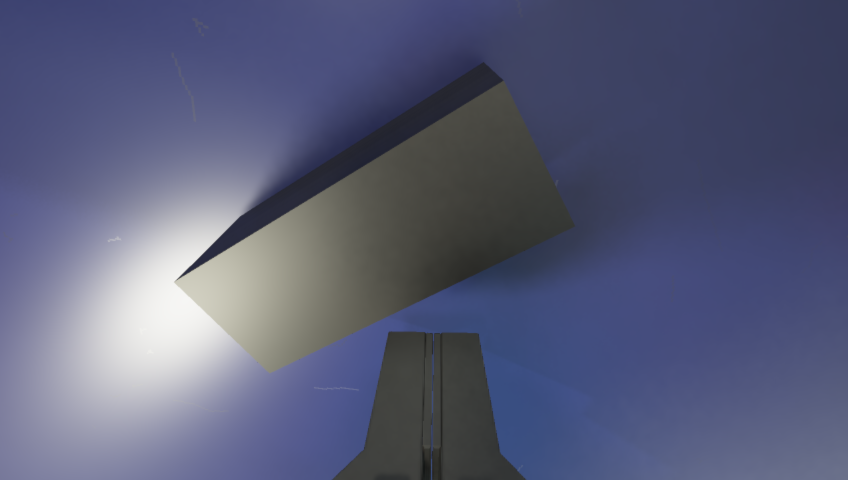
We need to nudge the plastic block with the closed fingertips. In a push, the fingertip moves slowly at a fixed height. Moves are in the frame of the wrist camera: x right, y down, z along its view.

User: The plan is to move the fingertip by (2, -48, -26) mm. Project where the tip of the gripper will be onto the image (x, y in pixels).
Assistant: (448, 136)

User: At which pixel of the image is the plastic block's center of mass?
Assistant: (374, 220)

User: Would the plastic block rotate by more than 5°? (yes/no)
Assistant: yes

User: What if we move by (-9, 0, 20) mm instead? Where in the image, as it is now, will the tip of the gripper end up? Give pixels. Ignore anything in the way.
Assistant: (401, 334)

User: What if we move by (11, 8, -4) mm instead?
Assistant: (479, 392)

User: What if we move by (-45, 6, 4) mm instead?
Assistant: (260, 370)
